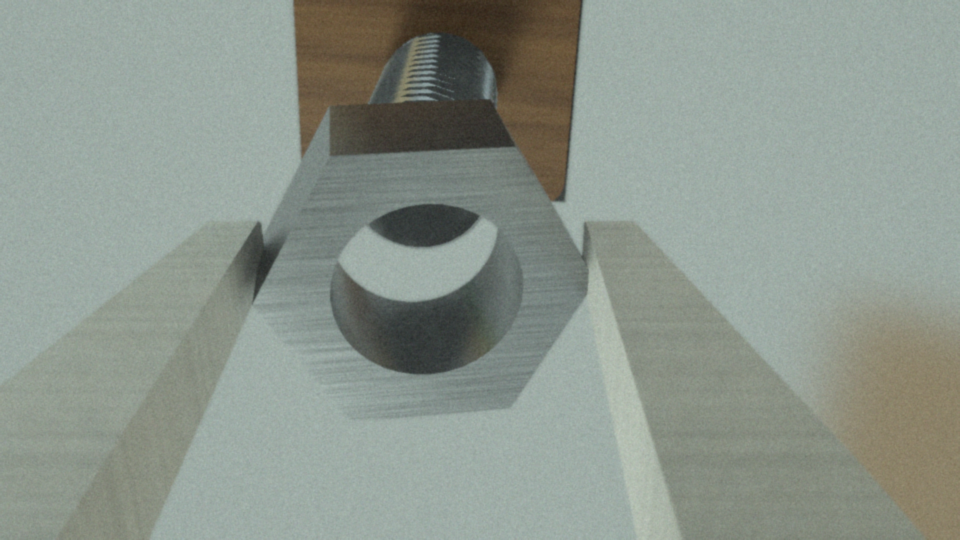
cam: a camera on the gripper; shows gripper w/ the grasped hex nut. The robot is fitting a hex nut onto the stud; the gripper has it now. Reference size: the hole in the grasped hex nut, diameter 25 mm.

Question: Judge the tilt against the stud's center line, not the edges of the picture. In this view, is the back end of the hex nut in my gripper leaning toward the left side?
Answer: No
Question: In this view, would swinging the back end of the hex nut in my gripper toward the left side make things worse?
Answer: No
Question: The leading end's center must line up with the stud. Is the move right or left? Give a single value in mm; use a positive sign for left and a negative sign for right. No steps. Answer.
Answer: +0.9
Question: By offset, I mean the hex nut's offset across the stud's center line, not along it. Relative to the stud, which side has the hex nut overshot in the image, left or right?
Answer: Right
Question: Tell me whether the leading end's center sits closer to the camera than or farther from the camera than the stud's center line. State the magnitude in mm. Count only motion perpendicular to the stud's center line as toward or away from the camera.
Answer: 3.8 mm farther
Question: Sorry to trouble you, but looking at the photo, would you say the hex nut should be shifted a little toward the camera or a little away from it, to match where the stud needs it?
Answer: toward
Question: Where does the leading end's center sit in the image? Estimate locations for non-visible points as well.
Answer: (414, 227)
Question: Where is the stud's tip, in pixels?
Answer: (418, 183)
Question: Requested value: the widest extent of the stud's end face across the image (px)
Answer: 141
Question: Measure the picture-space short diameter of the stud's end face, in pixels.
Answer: 130
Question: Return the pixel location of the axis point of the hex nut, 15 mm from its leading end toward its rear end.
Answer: (424, 274)
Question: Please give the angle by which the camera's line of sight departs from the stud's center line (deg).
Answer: 22
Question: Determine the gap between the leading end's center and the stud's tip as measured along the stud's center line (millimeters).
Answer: 7.8
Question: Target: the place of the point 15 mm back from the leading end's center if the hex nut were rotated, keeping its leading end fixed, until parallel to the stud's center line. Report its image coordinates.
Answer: (405, 273)
